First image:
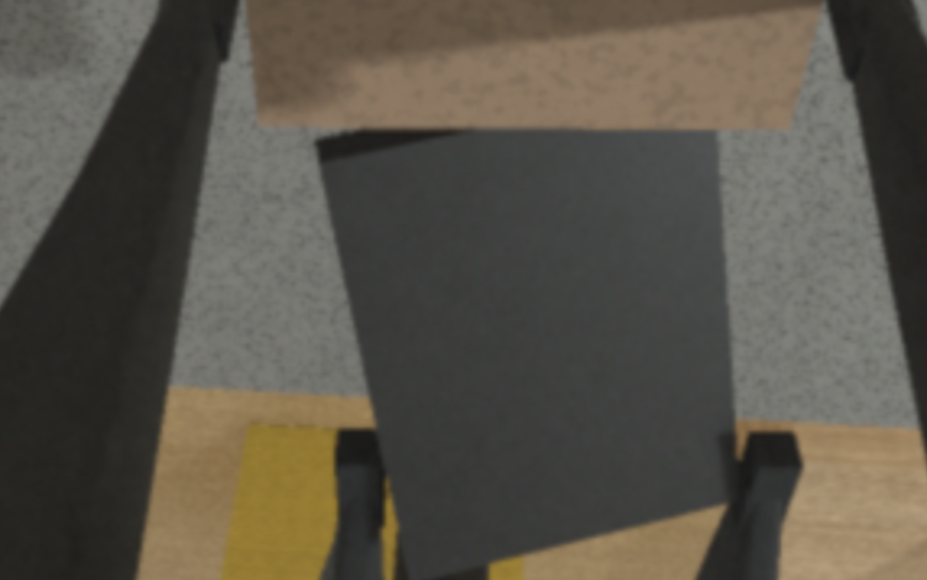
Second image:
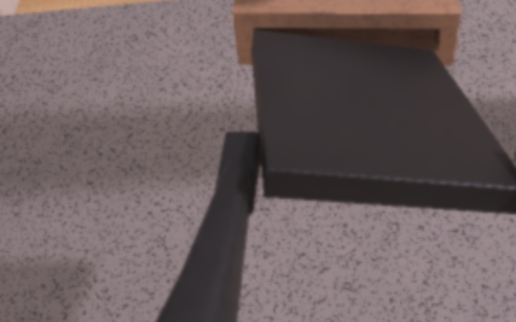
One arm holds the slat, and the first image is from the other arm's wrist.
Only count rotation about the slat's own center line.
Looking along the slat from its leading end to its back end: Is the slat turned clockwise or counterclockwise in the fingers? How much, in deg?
Counterclockwise, 10°
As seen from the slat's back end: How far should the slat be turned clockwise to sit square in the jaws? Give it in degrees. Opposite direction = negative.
-10
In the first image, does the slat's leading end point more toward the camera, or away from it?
Toward
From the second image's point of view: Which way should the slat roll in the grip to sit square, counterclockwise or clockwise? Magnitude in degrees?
Counterclockwise, 10°
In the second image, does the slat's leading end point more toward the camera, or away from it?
Away
